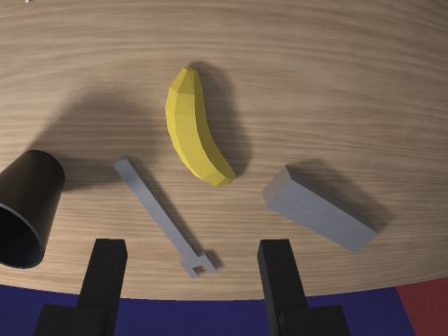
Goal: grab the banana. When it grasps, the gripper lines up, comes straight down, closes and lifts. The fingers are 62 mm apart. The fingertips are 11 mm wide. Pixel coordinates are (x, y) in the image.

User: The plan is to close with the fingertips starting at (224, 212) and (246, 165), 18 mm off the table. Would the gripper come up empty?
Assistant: Yes
